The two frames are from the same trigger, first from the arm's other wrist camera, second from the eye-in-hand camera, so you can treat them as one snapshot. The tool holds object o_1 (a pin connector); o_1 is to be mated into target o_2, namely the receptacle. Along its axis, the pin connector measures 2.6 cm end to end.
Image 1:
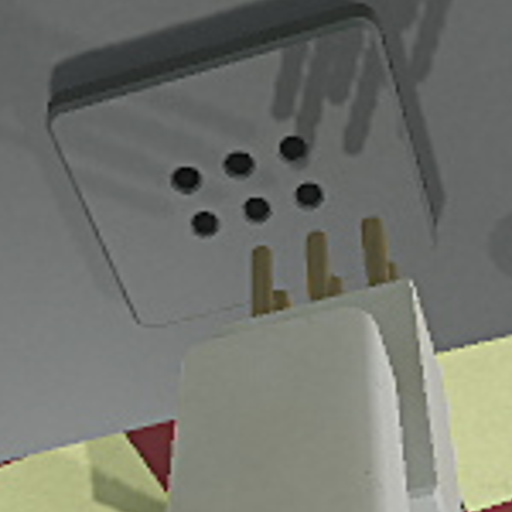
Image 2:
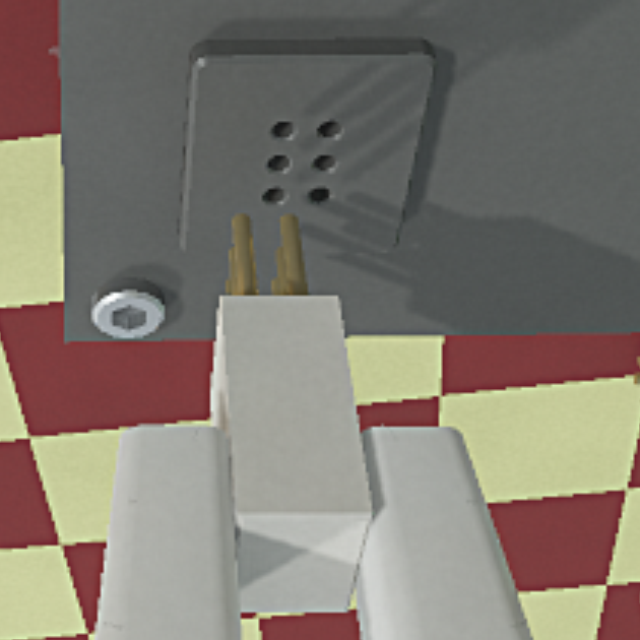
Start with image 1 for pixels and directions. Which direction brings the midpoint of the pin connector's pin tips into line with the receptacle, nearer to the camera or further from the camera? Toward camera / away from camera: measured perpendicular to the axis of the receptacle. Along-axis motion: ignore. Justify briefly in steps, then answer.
Image 1: tip at (324, 262), receptacle at (247, 187)
Image 2: tip at (261, 252), receptacle at (302, 164)
Let g be the gap along the axis, d the offset away from image 1's camera, and s the offset to the right in image 1
s ≈ 4.7 mm
In image 1 it looks 4.5 mm out along the axis: 0.53 g + 0.85 d - 0.04 s = 4.5
In image 2 it looks 5.9 mm out along the axis: 0.72 g - 0.34 d + 0.61 s = 5.9
Solving: g = 5.3 mm, d = 2.2 mm
Final answer: Nearer
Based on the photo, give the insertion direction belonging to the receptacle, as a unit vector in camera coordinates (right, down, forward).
[0.00, -0.67, 0.74]
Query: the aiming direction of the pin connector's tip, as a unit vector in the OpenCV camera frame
[0.00, -0.69, 0.72]
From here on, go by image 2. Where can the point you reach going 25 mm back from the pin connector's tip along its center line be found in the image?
(294, 555)
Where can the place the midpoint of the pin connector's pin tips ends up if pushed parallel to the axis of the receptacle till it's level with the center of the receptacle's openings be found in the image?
(253, 200)
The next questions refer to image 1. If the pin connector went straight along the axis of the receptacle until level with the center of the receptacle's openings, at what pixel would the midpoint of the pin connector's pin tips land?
(321, 215)
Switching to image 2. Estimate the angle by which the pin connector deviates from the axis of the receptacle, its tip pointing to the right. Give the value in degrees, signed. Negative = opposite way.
+1
